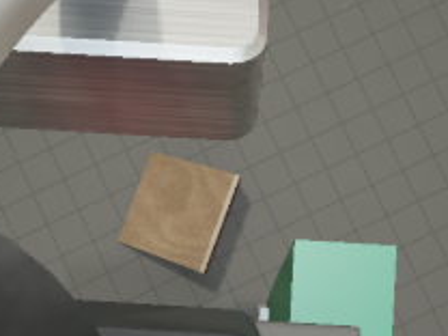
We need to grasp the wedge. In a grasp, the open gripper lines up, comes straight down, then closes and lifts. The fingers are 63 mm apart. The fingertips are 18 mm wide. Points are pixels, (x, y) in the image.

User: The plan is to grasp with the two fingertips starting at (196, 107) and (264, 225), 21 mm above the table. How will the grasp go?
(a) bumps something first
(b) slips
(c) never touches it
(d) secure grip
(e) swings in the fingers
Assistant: b
